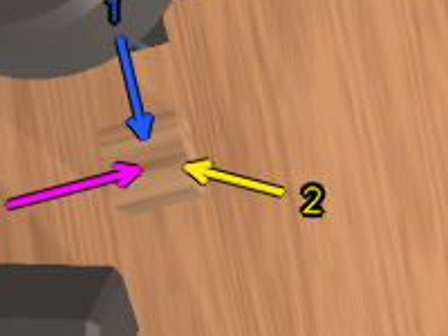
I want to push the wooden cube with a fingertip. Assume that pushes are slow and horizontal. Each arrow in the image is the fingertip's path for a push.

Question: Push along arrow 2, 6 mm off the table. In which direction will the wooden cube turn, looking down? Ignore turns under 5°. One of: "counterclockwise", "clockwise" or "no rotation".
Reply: no rotation
